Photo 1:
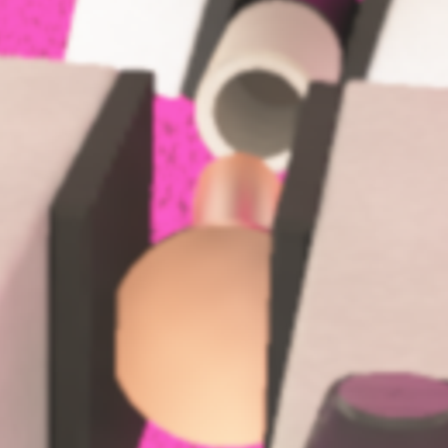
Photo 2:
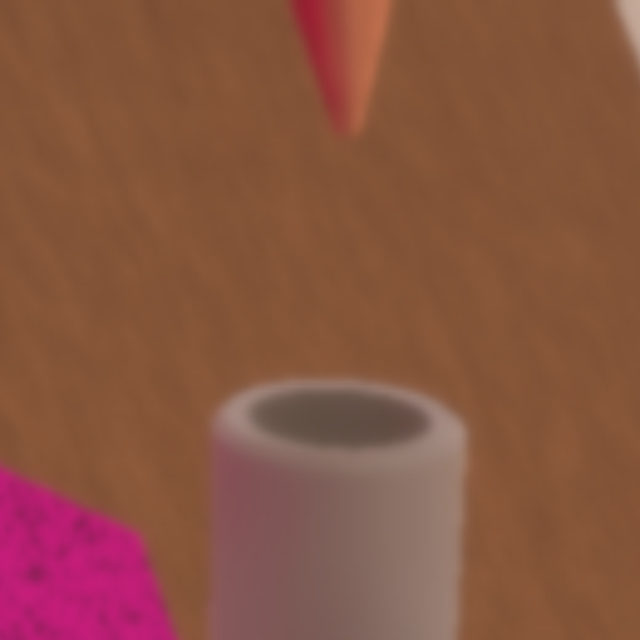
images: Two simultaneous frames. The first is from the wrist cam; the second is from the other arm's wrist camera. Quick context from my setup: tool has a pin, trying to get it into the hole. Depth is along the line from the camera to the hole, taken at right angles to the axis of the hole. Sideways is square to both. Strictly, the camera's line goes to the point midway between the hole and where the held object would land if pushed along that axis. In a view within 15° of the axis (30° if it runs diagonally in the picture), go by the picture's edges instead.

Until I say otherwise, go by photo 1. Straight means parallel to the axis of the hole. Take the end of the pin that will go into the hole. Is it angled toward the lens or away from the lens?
Away from the lens
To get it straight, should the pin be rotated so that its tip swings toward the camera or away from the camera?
Toward the camera
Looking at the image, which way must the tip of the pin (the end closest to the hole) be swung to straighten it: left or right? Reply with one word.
right
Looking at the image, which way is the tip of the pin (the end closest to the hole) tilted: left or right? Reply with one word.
left
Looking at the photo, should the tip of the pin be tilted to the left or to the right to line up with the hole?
To the right.
